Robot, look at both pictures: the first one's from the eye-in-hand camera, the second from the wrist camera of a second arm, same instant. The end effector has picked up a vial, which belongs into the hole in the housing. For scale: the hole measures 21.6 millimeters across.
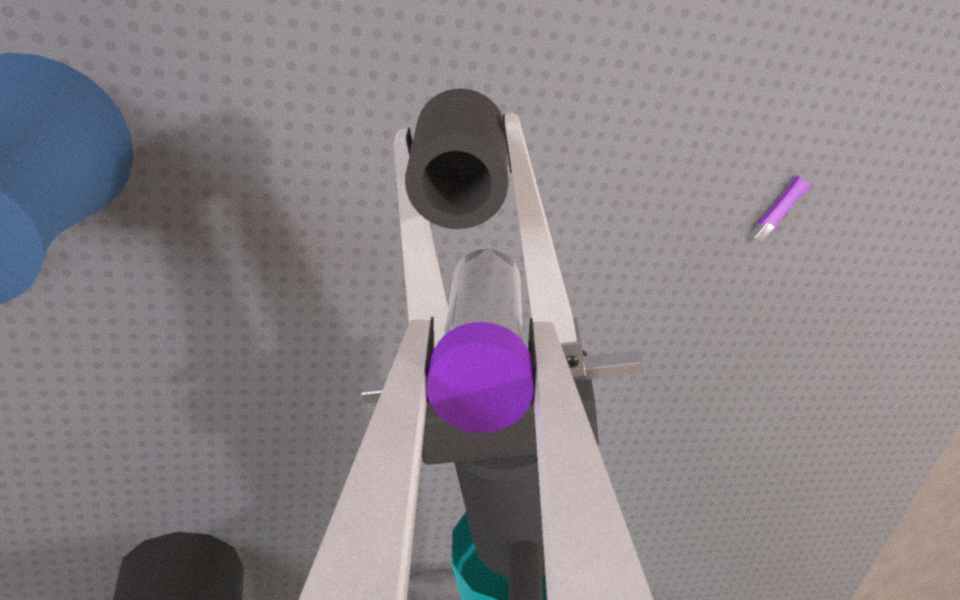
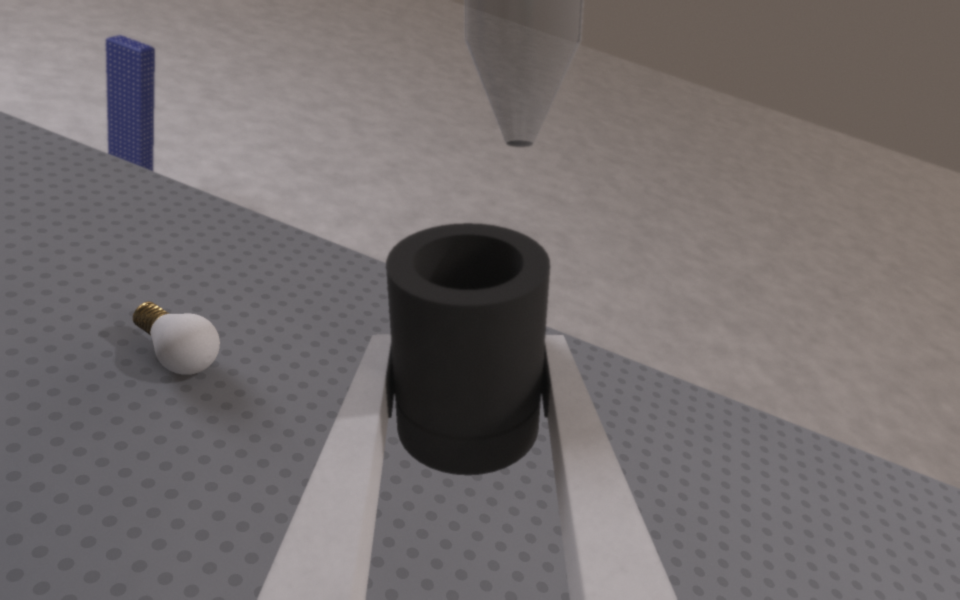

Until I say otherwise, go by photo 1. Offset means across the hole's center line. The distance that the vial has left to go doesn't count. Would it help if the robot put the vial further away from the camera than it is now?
No

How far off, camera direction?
9 mm too far from the camera.

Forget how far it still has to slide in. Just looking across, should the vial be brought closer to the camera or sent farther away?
closer

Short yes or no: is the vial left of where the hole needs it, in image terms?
No

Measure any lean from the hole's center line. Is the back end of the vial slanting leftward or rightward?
It slants leftward.

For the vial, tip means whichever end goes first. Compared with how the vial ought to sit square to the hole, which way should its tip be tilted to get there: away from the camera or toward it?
Toward it

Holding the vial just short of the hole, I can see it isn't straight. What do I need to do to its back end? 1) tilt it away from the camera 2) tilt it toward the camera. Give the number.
1
